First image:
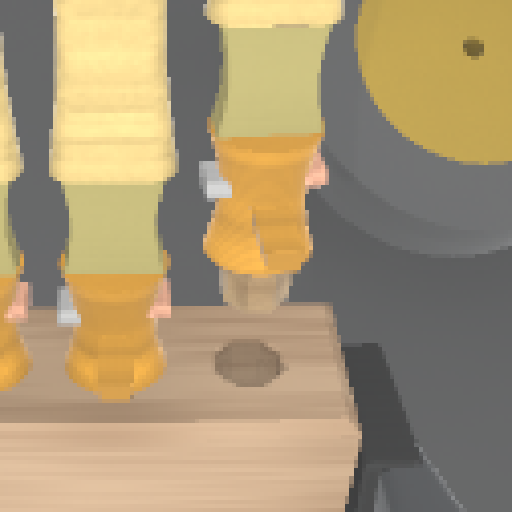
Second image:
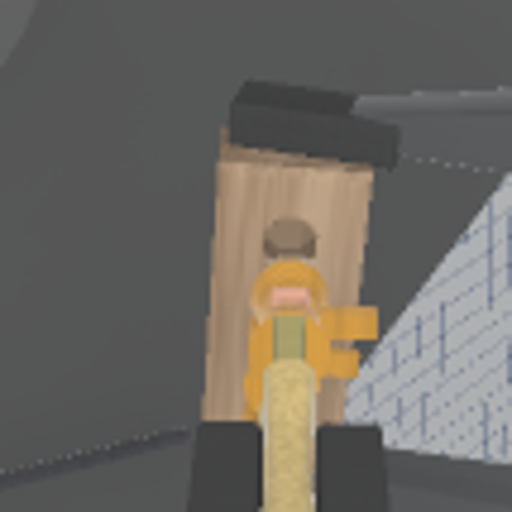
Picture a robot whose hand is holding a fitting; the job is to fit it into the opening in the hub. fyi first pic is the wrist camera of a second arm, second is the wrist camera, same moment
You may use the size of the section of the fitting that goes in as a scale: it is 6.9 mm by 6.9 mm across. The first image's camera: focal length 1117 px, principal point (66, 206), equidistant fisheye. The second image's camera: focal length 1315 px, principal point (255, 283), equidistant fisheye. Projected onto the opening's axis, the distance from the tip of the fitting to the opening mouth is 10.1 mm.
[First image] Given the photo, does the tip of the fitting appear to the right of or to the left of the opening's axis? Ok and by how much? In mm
Left, 0.2 mm
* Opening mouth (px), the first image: (248, 360)
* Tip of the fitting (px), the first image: (253, 292)
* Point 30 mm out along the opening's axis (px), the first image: (268, 133)
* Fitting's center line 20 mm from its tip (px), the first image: (266, 132)
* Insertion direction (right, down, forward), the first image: [0.04, 0.81, 0.58]
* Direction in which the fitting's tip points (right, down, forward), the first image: [0.04, 0.81, 0.58]
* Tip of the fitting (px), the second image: (289, 276)
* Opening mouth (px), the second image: (290, 244)
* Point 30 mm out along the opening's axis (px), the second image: (289, 348)
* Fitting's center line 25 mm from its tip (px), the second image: (289, 370)
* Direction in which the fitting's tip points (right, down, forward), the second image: [0.03, -0.45, 0.89]
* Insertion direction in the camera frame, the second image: [0.03, -0.45, 0.89]
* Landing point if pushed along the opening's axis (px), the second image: (290, 245)
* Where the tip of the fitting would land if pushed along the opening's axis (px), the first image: (247, 360)
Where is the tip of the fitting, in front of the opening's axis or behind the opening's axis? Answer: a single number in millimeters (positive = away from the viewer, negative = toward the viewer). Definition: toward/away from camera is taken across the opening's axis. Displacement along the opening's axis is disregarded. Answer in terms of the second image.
0.2
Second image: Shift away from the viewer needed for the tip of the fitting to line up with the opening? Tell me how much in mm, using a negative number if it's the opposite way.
-0.2
